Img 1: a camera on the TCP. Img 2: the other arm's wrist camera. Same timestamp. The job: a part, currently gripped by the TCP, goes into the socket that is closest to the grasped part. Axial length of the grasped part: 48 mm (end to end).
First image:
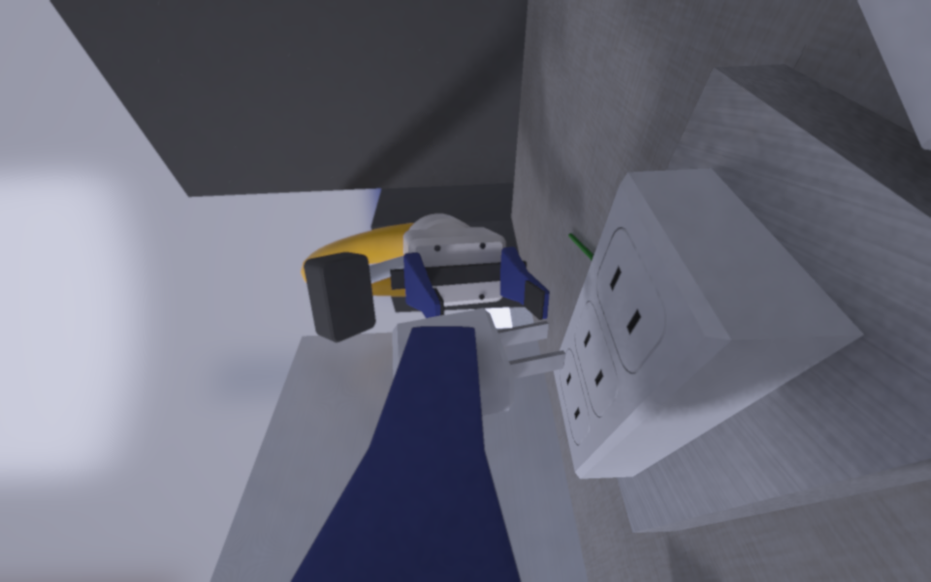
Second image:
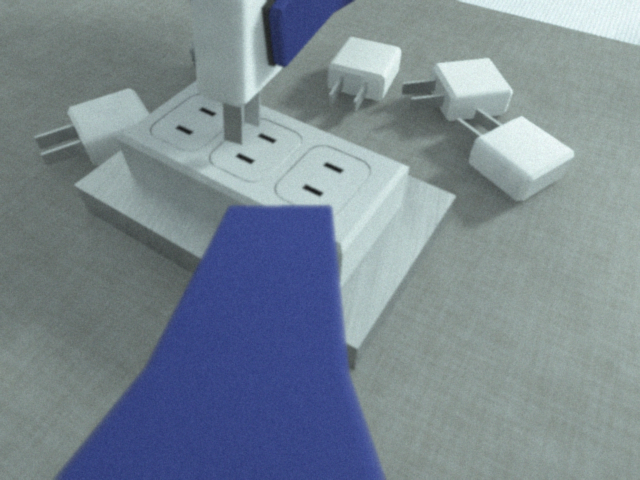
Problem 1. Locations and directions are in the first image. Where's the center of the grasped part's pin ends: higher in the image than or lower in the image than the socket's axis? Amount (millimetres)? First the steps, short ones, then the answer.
Tip at [555, 343], socket at [592, 357]
Gap along the axis ≈ 10.0 mm
Pushed straight in, it lands at [588, 342]
Its miss has a component of 15.9 px up in the image
Scale that way ≈ 3.42 px/mm
Offset = 15.9 / 3.42 = 4.6 mm
Final answer: higher, 4.6 mm

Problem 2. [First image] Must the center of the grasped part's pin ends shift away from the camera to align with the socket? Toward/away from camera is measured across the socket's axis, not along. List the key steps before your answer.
The first image: tip at [555, 343], socket at [592, 357]
The second image: tip at [243, 133], socket at [256, 148]
Let g be the gap along the axis, d the offset away from the first image's camera, and s the offset downward in the first image
s ≈ -4.6 mm
In the first image it looks 10.1 mm out along the axis: 0.94 g + 0.33 d + 0.01 s = 10.1
In the second image it looks 5.3 mm out along the axis: 0.76 g - 0.62 d + 0.21 s = 5.3
Solving: g = 10.0 mm, d = 2.2 mm
Final answer: no

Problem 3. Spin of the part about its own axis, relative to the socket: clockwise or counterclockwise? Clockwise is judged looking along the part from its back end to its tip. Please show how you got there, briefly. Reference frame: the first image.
Across its tip, its midline runs from [546, 327] to [565, 361]
Matched to the socket, that would run from [547, 324] to [564, 364]
So it's rolled about 13° counterclockwise
Final answer: counterclockwise

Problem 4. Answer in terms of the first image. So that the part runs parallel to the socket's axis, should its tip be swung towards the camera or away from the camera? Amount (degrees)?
towards, 5°

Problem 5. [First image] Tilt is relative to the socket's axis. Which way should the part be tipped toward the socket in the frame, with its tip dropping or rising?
dropping

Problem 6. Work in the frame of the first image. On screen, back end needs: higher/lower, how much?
Higher, 8°
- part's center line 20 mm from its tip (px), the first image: [491, 356]
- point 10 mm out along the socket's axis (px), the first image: [558, 359]
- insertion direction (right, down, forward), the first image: [1.00, -0.04, -0.01]
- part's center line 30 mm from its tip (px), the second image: [241, 41]
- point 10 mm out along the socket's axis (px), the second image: [253, 125]
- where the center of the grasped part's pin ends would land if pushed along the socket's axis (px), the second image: [246, 156]

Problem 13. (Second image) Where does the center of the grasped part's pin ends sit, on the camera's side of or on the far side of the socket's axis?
camera's side
